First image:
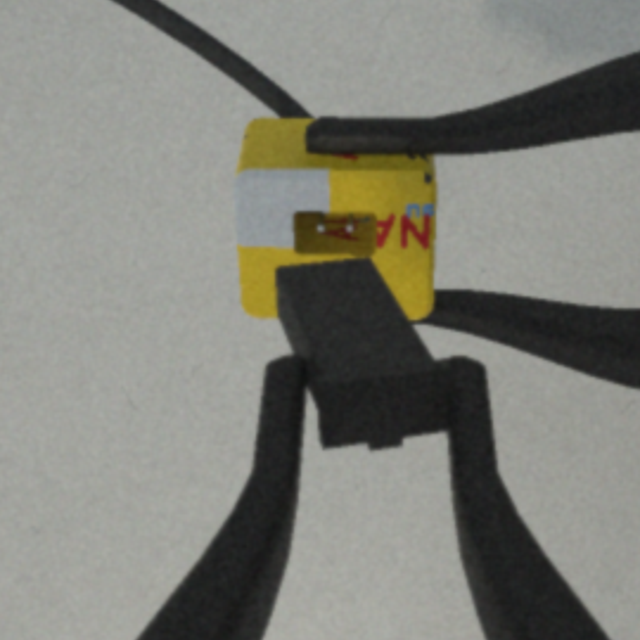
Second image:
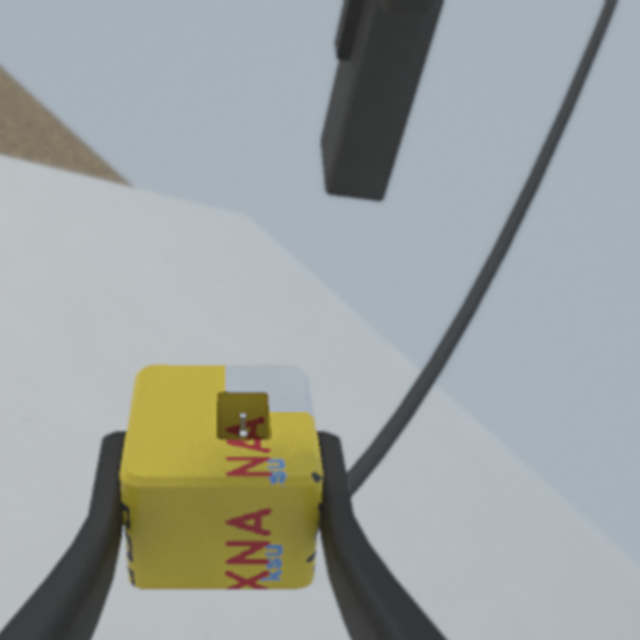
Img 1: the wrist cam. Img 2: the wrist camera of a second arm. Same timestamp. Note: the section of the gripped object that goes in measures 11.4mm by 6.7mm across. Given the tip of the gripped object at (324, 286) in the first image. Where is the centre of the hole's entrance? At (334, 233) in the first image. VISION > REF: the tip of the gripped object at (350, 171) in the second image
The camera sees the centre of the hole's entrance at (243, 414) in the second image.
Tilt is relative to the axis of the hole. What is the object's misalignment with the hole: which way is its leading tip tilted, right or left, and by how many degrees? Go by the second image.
Left, 8 degrees

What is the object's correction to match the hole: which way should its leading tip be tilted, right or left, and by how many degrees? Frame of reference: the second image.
Right, 8 degrees

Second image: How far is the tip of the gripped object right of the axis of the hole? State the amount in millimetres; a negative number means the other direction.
11.5

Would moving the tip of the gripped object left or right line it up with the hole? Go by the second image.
Left

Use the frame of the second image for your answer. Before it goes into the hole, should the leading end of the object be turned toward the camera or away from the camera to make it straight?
toward

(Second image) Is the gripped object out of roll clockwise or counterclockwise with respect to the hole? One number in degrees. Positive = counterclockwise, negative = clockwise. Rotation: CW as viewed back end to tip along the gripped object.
0

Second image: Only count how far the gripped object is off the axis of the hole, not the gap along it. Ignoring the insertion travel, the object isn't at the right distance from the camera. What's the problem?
It's too far from the camera.

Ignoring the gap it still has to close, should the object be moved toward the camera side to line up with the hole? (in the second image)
Yes
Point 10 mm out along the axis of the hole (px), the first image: (332, 270)
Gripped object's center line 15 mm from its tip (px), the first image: (354, 344)
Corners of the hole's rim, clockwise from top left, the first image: (292, 211), (376, 212), (376, 255), (294, 254)
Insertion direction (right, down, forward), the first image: [-0.03, -0.58, 0.82]
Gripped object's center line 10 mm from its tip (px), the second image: (372, 88)
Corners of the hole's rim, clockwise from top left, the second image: (216, 391), (268, 391), (272, 440), (216, 440)
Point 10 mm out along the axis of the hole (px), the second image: (244, 348)
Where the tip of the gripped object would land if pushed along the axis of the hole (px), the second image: (330, 414)
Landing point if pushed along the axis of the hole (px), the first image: (333, 159)
